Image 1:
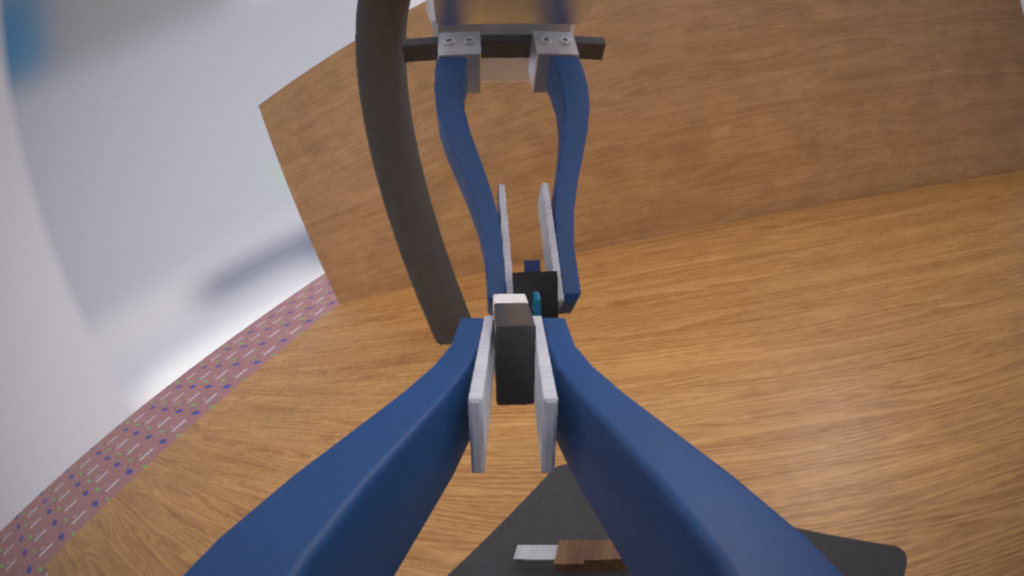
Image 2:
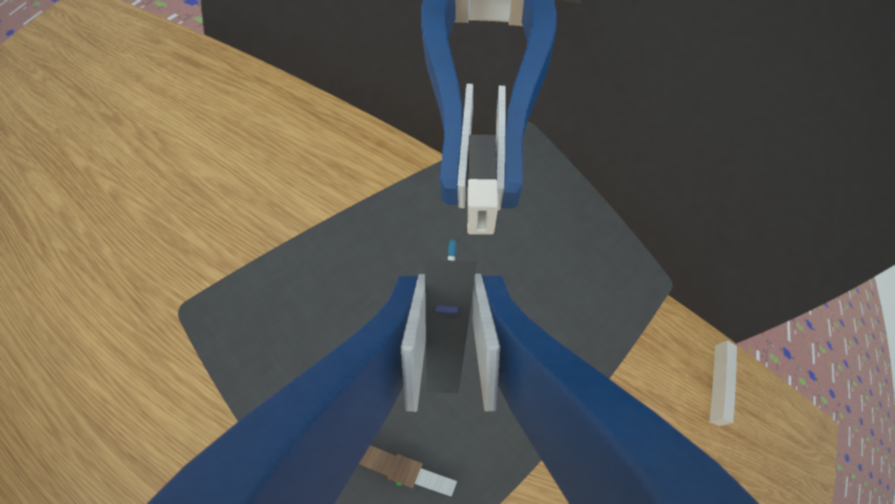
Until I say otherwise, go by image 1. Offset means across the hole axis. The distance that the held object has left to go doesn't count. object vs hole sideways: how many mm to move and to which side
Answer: 8 mm, left

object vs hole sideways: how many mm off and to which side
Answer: 8 mm, right

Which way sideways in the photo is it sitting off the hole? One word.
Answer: right

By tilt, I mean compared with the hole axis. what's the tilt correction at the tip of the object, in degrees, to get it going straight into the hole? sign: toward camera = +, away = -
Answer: -6°

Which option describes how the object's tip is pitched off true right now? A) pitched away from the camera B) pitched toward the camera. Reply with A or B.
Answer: B
